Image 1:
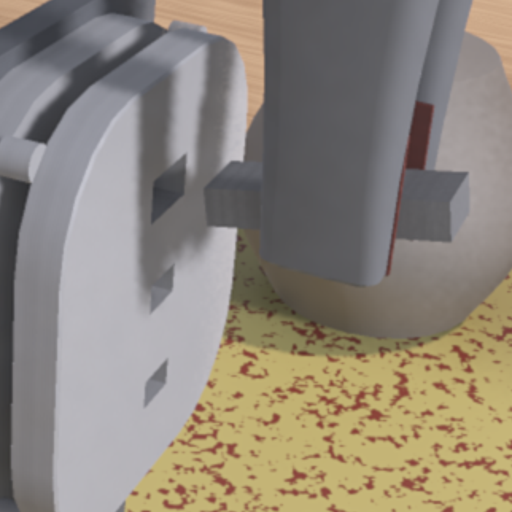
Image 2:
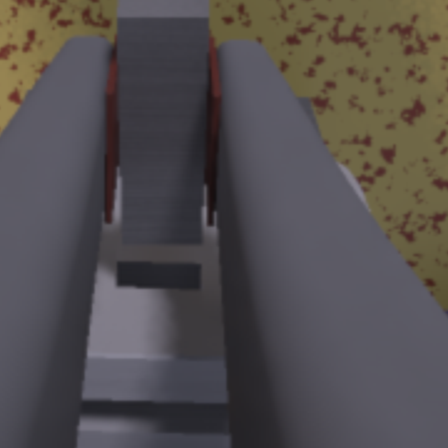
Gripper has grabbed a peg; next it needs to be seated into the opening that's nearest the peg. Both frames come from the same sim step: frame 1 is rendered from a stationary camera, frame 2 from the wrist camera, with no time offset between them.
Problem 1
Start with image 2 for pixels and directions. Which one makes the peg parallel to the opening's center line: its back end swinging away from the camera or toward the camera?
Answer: Away
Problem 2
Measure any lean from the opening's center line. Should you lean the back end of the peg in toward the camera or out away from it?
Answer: away
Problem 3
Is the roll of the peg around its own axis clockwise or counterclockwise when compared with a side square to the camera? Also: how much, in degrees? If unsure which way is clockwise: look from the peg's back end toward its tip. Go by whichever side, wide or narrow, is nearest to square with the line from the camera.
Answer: Clockwise, 1 degree
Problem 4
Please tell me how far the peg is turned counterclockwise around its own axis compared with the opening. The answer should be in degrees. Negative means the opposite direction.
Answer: 0
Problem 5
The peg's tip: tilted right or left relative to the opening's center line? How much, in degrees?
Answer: Right, 1 degree
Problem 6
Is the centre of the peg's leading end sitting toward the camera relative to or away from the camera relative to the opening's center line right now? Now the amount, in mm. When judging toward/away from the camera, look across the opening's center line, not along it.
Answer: Toward, 1.2 mm
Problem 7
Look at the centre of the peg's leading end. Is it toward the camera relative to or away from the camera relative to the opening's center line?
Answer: Toward
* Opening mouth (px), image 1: (169, 188)
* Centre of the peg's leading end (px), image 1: (219, 192)
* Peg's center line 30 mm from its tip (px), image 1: (435, 205)
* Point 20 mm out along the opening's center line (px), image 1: (305, 221)
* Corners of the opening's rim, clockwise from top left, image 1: (153, 181), (187, 151), (184, 194), (150, 225)
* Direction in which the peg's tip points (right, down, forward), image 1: [-0.92, -0.07, 0.39]
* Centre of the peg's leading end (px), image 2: (162, 231)
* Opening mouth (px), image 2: (159, 275)
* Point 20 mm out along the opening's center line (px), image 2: (162, 140)
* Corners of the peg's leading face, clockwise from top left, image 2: (123, 217), (201, 218), (202, 245), (121, 244)
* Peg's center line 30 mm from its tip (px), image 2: (163, 31)
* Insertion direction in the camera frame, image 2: [-0.02, 0.93, 0.37]
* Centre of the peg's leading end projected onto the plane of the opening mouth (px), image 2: (160, 280)
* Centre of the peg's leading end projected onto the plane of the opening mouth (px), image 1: (169, 180)
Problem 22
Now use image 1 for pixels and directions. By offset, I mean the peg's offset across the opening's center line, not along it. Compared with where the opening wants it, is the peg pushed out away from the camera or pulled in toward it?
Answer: Pulled in
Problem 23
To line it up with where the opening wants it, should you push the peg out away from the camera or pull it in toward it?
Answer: Push out
